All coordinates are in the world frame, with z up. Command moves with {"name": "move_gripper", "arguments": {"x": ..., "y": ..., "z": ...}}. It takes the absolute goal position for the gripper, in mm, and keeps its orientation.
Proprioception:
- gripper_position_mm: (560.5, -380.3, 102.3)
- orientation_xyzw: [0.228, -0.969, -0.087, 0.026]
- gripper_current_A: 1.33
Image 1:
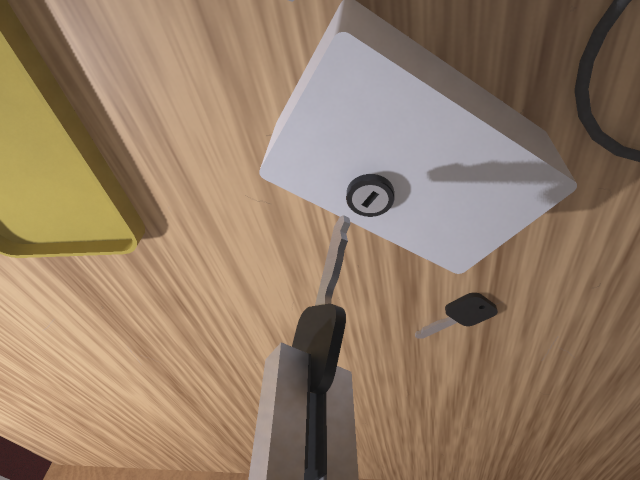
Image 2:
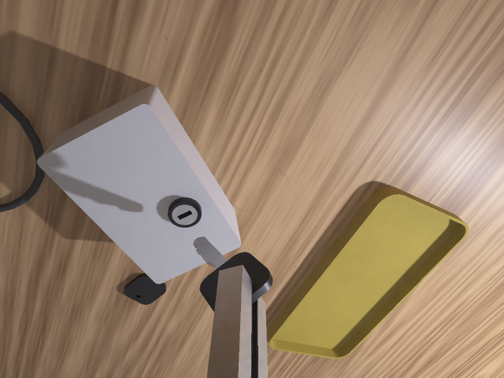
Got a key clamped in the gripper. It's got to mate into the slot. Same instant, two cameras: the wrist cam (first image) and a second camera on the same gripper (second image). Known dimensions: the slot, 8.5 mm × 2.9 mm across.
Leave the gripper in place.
{"name": "move_gripper", "arguments": {"x": 560.5, "y": -380.3, "z": 102.3}}
